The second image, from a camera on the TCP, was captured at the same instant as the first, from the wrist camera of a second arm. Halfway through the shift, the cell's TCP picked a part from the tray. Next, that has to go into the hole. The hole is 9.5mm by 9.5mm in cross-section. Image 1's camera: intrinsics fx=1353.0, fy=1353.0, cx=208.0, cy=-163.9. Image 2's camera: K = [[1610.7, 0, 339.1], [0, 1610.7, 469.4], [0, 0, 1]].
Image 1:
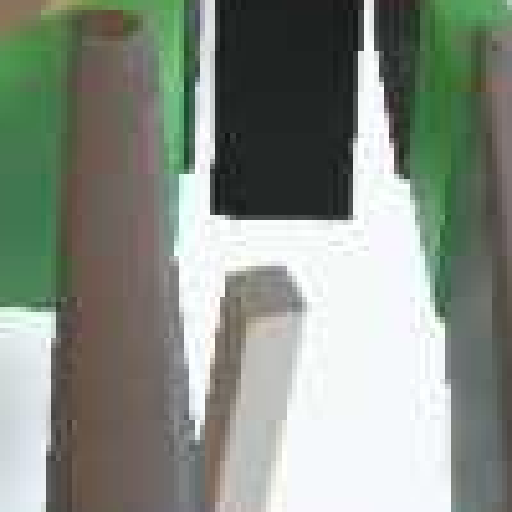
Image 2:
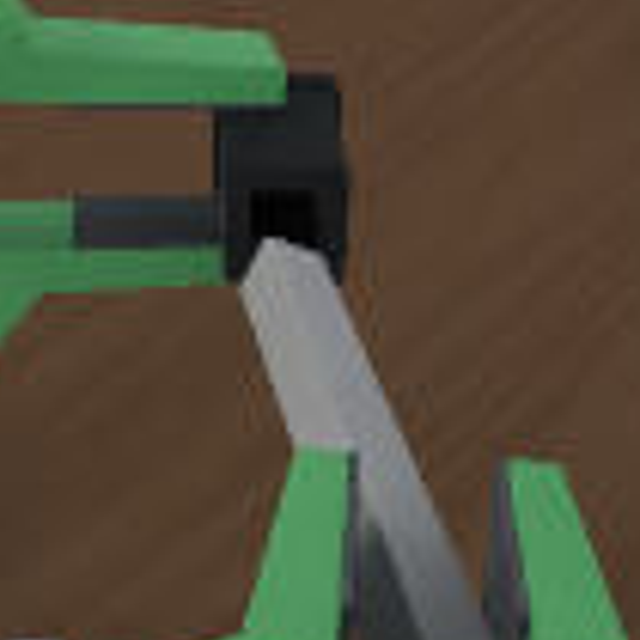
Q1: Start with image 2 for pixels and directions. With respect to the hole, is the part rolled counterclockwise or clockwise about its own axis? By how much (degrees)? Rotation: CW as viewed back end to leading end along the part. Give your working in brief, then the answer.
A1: Across its leading end, its midline runs from (251, 263) to (310, 284)
Matched to the hole, that would run from (248, 275) to (313, 272)
So it's rolled about 23° clockwise
So: Clockwise, 23°
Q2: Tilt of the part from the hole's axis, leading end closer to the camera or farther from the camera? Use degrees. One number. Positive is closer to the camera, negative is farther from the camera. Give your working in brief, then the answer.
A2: If it were straight, the part would be seen about 21° from end-on
It's seen about 29° from end-on
Its back end leans 29 - 21 = 8° farther from the camera, so its leading end points closer to the camera
So: +8
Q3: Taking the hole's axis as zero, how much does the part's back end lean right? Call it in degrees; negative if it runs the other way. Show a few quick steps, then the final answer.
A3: Leading end at (281, 273)
50 mm back along its center line: (369, 496)
If it were straight, that would be at (299, 454)
The difference has a component of 65.5 px right
At about 9.94 px/mm, that's 65.5 / 9.94 = 6.6 mm
Its back end leans asin(6.6 / 50) = 8° that way, so its leading end points left
So: +8
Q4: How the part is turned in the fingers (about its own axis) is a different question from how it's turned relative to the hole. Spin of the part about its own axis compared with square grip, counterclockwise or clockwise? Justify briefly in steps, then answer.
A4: Across its leading end, its midline runs from (251, 263) to (310, 284)
Square in the fingers, that would run from (248, 275) to (313, 272)
So it's rolled about 24° clockwise
So: Clockwise
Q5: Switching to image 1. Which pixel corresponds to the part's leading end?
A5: (266, 290)
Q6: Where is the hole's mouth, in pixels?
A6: (279, 181)
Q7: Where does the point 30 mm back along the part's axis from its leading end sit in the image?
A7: (236, 459)
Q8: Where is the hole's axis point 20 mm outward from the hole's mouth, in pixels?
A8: (274, 321)
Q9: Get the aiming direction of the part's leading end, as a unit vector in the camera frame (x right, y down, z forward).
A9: [0.12, -0.89, -0.43]
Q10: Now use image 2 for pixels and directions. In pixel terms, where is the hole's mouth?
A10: (286, 226)
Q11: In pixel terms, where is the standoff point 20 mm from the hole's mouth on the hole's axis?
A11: (292, 280)
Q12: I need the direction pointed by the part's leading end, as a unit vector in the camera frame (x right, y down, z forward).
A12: [-0.21, -0.55, 0.81]
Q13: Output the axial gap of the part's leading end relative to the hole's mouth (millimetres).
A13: 14.7 mm
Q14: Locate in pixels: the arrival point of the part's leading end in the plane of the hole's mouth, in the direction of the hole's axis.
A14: (277, 234)
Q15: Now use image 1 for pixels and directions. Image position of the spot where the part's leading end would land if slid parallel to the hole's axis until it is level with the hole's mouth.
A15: (270, 186)
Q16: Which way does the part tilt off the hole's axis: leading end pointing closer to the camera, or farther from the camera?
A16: Closer
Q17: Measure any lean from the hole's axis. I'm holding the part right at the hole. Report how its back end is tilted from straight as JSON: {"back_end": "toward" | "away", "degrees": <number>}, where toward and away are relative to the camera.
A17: {"back_end": "away", "degrees": 8}
